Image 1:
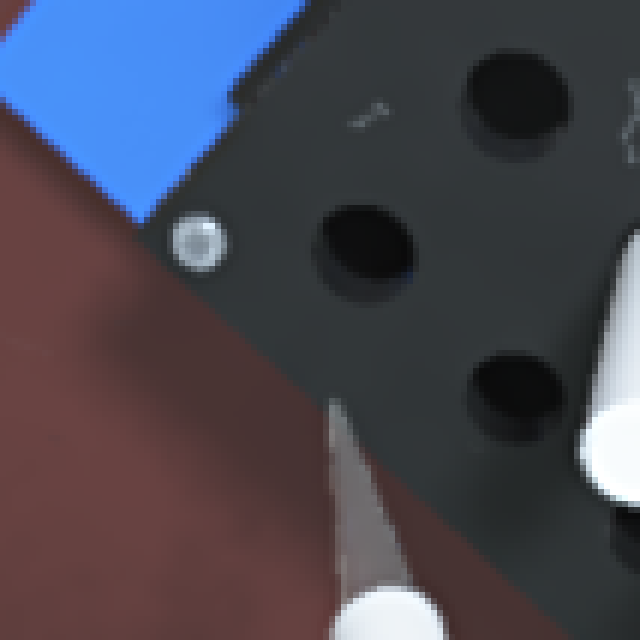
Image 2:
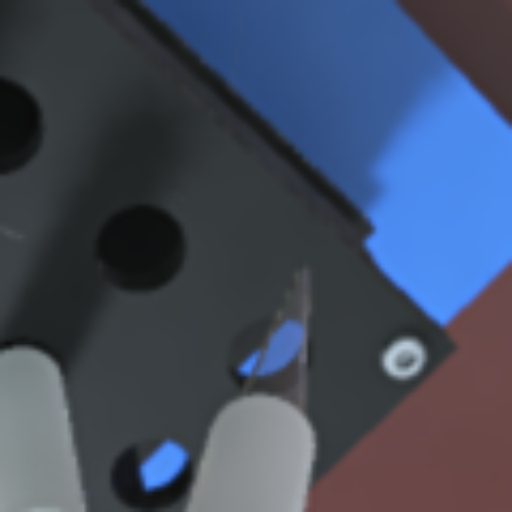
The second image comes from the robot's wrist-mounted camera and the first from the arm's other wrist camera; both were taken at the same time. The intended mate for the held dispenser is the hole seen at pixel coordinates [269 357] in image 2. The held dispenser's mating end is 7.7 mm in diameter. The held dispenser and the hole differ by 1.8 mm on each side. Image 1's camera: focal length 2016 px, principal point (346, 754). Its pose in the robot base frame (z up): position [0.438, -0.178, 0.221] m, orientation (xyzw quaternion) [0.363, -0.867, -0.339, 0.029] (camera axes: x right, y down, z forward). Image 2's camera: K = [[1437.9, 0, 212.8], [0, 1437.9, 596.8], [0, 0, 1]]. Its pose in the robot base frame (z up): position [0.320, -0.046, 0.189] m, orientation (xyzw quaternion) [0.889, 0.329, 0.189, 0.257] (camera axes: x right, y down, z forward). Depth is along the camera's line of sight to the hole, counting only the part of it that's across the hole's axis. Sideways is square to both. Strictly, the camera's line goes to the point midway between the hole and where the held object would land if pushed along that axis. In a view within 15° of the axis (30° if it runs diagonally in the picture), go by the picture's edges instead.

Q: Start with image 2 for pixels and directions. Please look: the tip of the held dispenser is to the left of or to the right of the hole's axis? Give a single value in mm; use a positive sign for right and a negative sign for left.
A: 8.5
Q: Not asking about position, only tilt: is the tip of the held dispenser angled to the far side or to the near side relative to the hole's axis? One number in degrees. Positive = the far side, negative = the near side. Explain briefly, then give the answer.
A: Tip at (303, 271)
50 mm back along its center line: (253, 479)
If it were straight, that would be at (420, 485)
The difference has a component of 64.9 px to the near side
At about 8.81 px/mm, that's 64.9 / 8.81 = 7.4 mm
Its back end leans asin(7.4 / 50) = 9° that way, so its tip points to the far side
Answer: 9
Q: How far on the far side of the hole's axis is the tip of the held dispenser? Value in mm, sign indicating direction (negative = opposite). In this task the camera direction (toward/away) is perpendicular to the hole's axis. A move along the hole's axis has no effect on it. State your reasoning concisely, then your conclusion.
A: Image 2: tip at (303, 271), hole at (269, 357)
Image 1: tip at (334, 406), hole at (363, 255)
Let g be the gap along the axis, d the offset away from image 2's camera, and s the offset to the right in image 2
s ≈ 8.5 mm
In image 2 it looks -7.6 mm out along the axis: 0.49 g + 0.87 d - 0.04 s = -7.6
In image 1 it looks 15.8 mm out along the axis: 0.45 g - 0.58 d + 0.68 s = 15.8
Solving: g = 6.7 mm, d = -12.1 mm
Answer: -12.1
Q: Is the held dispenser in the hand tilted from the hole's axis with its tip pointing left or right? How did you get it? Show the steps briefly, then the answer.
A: Tip at (303, 271)
50 mm back along its center line: (253, 479)
If it were straight, that would be at (420, 485)
The difference has a component of 146.5 px left
At about 10.77 px/mm, that's 146.5 / 10.77 = 13.6 mm
Its back end leans asin(13.6 / 50) = 16° that way, so its tip points right
Answer: Right
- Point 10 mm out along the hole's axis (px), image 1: (345, 296)
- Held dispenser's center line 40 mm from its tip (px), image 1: (382, 617)
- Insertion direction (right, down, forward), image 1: [0.20, -0.61, 0.77]
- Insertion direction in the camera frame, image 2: [-0.17, -0.58, 0.80]
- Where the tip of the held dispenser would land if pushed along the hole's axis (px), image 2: (292, 250)
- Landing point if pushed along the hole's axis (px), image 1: (346, 377)
